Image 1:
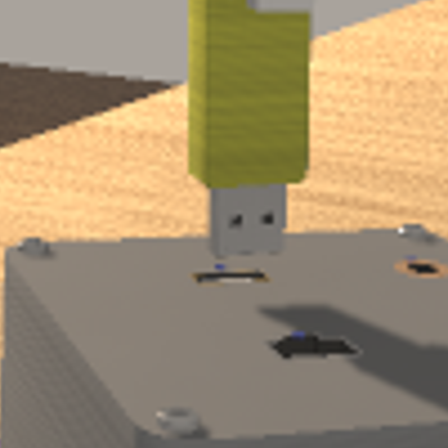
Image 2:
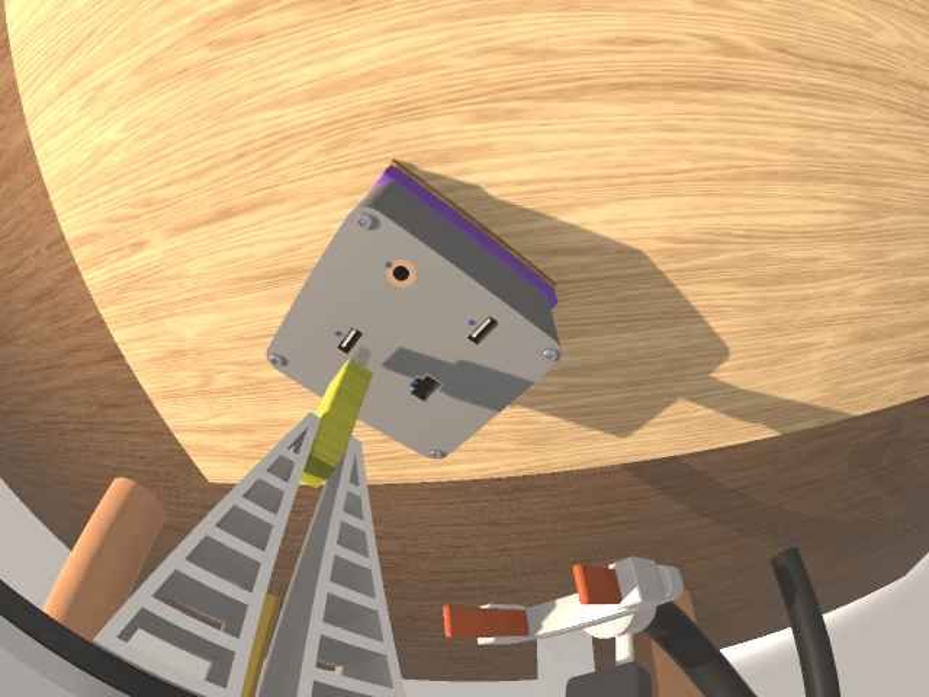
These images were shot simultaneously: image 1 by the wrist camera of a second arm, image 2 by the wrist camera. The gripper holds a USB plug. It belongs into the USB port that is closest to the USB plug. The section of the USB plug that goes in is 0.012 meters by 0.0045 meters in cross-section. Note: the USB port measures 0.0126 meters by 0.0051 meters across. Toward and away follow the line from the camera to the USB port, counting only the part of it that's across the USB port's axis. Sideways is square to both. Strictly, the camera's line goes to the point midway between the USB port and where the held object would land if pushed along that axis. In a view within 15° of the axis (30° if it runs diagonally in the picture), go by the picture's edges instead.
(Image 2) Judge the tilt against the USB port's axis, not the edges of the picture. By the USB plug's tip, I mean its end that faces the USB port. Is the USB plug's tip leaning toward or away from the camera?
It's leaning toward the camera.
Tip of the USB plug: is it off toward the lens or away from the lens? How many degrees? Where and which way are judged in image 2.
Toward the lens, 2°
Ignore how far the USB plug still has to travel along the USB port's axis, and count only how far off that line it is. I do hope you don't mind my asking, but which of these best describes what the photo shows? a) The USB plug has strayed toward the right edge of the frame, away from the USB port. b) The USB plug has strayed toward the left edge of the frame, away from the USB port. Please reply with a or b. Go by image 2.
a
